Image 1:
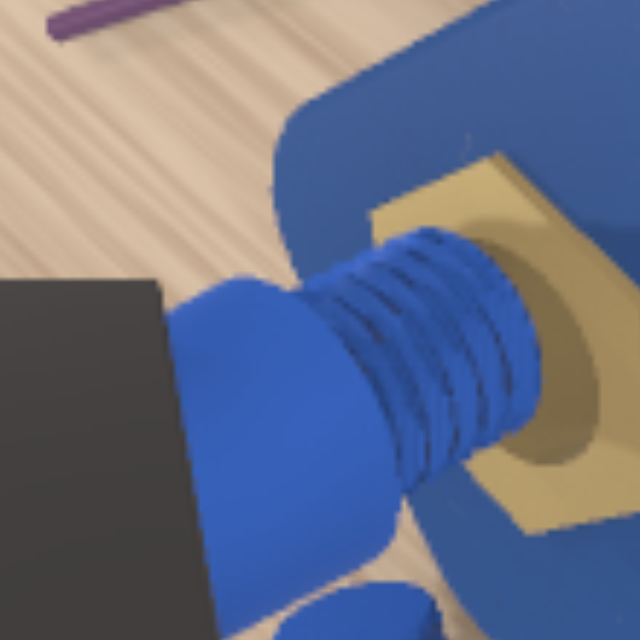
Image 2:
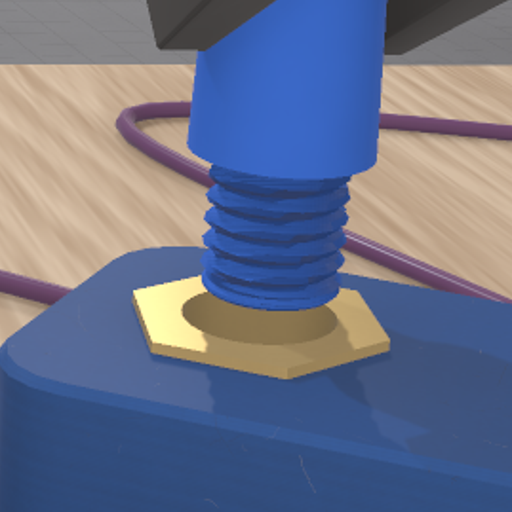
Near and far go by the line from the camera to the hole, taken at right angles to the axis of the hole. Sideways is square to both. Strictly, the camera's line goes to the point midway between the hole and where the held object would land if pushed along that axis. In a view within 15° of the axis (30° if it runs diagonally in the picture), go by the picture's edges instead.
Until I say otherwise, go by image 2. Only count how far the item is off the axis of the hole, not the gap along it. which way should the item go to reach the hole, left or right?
left
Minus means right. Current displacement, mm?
-0.9 mm
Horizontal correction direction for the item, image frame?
left
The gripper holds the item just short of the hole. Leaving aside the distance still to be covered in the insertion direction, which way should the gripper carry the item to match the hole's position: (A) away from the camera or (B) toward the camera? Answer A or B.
B
